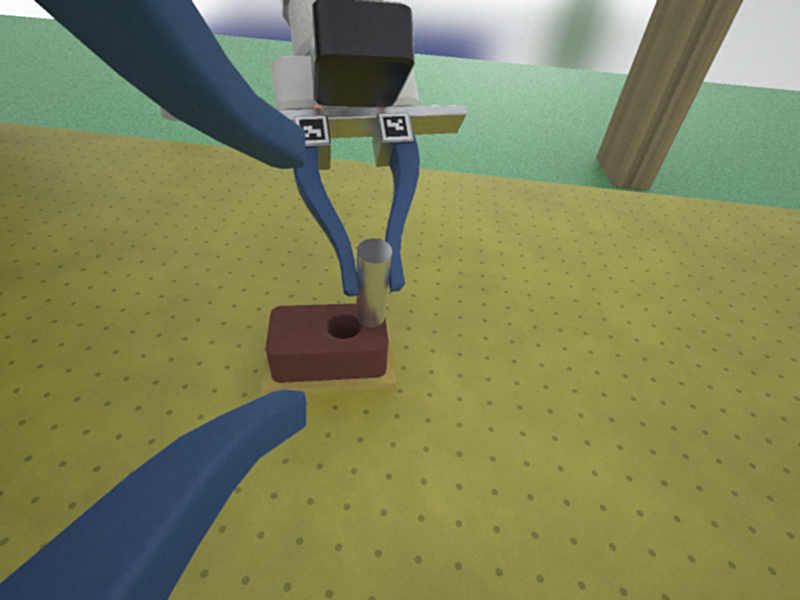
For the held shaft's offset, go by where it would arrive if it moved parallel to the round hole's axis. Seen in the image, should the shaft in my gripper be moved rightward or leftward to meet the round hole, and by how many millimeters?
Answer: Leftward, 15 mm
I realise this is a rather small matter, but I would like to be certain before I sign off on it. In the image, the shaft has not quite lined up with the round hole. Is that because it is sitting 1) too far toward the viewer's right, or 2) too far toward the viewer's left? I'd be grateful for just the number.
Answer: 1
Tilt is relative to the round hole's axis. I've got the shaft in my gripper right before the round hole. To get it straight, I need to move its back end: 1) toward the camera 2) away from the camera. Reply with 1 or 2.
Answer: 2
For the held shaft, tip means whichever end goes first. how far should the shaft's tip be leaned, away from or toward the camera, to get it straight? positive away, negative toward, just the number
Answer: -11°
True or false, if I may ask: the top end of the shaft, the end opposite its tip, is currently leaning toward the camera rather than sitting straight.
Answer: True
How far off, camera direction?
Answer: 3 mm too far from the camera.
